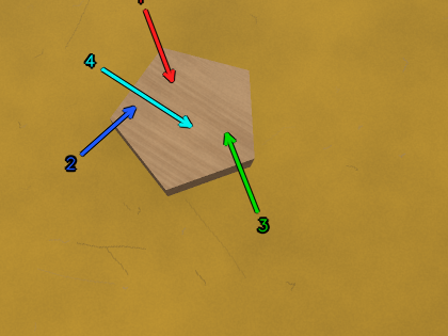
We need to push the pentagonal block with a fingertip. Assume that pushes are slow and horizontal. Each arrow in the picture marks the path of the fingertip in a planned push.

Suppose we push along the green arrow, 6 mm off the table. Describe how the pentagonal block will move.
It slides, and turns counterclockwise by about 25° (seen from above).

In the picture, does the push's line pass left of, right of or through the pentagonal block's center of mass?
Right of it

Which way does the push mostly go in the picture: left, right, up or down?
up

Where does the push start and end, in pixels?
From [257, 211] to [226, 134]
